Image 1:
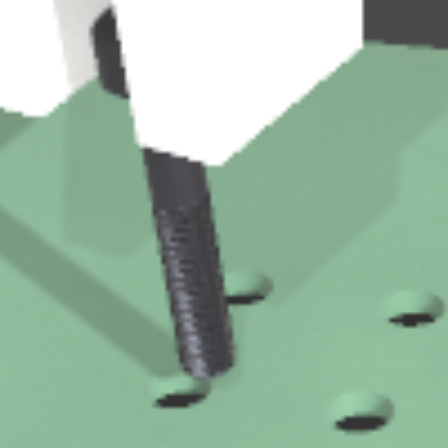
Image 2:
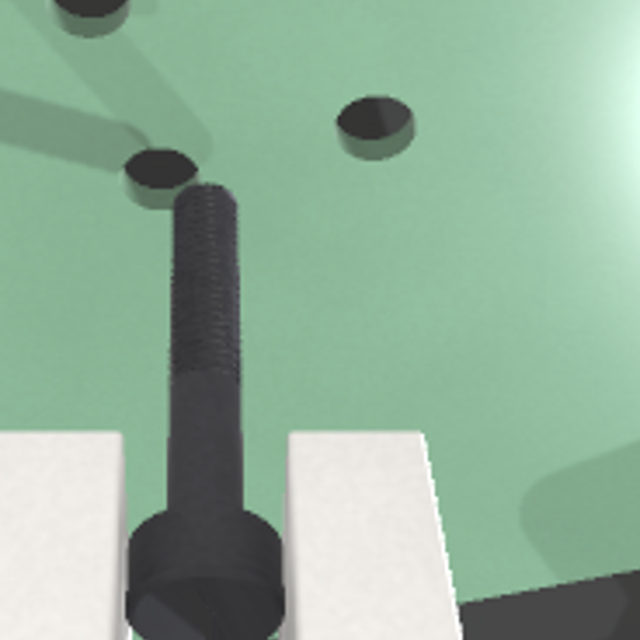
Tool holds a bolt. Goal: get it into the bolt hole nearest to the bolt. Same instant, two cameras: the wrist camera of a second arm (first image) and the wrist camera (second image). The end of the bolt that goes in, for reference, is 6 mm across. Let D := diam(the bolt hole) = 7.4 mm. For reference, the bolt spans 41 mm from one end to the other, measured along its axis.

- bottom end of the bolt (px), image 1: x=208, y=363
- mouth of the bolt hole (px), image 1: x=178, y=388
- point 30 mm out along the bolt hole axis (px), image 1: x=148, y=140
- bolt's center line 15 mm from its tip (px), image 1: x=188, y=245
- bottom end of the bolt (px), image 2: x=205, y=204
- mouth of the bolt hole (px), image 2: x=160, y=179
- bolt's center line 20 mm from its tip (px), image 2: x=205, y=381
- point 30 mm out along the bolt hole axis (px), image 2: x=151, y=428
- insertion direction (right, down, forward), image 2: [0.00, -0.57, 0.82]
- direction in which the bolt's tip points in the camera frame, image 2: [0.00, -0.63, 0.78]
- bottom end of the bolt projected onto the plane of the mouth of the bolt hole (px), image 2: x=205, y=174
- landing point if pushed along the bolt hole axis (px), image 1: x=212, y=396

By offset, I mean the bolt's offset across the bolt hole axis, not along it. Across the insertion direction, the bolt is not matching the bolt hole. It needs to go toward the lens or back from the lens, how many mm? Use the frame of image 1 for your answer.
Back from the lens, 2.2 mm.

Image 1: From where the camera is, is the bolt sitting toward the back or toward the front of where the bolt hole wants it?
front

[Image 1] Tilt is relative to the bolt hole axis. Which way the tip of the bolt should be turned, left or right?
It should be turned to the left.

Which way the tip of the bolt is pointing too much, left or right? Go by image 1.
It points too much to the right.

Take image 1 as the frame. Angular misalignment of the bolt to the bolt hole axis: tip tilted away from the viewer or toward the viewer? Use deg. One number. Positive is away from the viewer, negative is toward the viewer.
3.2
